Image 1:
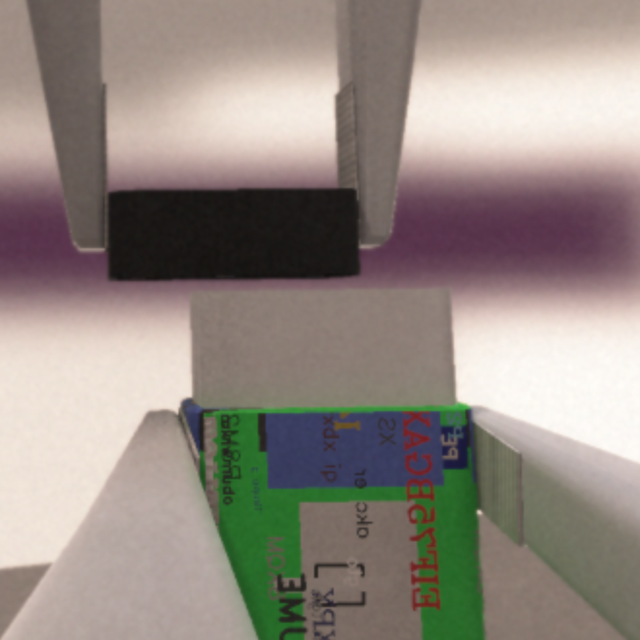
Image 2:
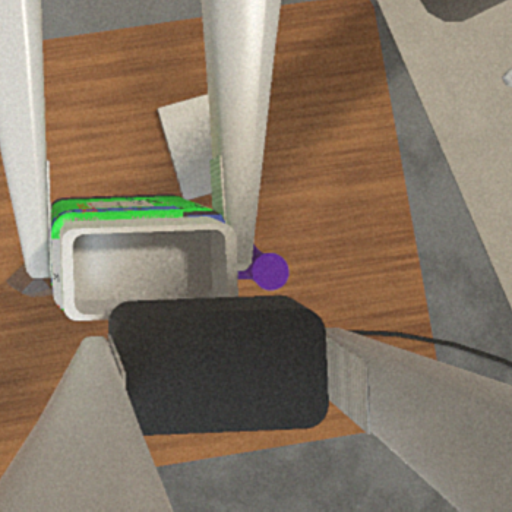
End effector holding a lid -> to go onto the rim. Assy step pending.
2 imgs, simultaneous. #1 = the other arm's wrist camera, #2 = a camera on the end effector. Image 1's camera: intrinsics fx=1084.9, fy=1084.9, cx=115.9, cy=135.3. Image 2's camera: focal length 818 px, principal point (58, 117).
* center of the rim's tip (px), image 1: (314, 290)
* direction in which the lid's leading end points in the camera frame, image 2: [-0.03, 0.03, 1.00]
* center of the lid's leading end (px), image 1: (229, 278)
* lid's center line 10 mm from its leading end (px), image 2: (216, 364)
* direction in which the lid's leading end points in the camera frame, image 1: [0.01, 0.99, -0.16]
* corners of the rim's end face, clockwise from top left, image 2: (61, 229), (235, 223), (239, 314), (64, 321)
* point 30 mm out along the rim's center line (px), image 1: (308, 121)
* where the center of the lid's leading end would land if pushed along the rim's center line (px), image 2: (204, 350)
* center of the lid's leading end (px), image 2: (206, 353)
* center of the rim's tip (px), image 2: (150, 271)
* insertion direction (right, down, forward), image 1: [0.01, 0.99, -0.16]

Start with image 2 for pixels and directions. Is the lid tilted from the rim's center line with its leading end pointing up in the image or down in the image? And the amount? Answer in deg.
0 deg
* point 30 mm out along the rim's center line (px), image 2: (170, 294)
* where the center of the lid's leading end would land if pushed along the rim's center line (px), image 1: (229, 292)

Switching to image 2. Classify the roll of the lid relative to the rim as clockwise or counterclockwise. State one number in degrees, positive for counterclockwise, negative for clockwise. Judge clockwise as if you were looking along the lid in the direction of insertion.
0

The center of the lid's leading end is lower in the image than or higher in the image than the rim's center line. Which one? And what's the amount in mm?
18.9 mm lower

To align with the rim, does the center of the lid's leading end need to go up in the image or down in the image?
up
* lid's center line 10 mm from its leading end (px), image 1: (228, 226)
